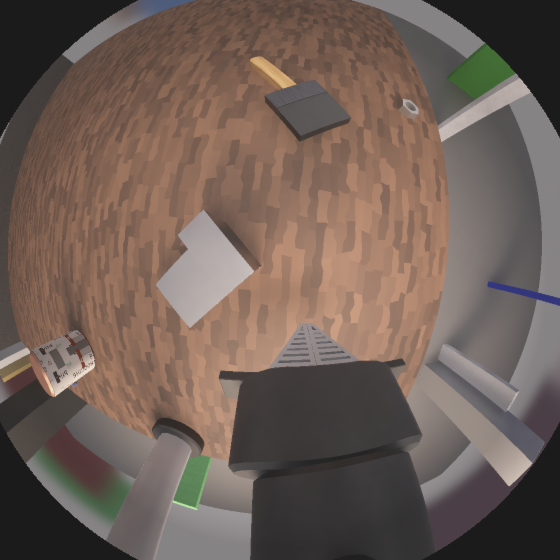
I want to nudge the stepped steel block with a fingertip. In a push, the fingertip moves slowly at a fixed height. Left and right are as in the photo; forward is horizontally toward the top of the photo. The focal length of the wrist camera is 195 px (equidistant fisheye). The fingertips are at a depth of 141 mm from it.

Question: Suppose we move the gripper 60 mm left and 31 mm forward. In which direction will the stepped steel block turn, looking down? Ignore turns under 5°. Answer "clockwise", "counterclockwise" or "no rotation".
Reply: no rotation

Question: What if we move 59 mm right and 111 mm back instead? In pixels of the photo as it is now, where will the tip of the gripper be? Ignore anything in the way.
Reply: [355, 418]

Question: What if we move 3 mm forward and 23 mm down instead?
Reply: [302, 313]

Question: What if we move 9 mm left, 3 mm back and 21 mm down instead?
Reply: [292, 319]

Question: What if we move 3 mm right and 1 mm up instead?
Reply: [311, 326]

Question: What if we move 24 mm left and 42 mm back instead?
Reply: [274, 373]

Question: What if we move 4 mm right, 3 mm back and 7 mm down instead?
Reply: [310, 325]

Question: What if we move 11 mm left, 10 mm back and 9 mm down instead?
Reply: [289, 334]

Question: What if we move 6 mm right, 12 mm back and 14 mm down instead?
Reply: [310, 333]
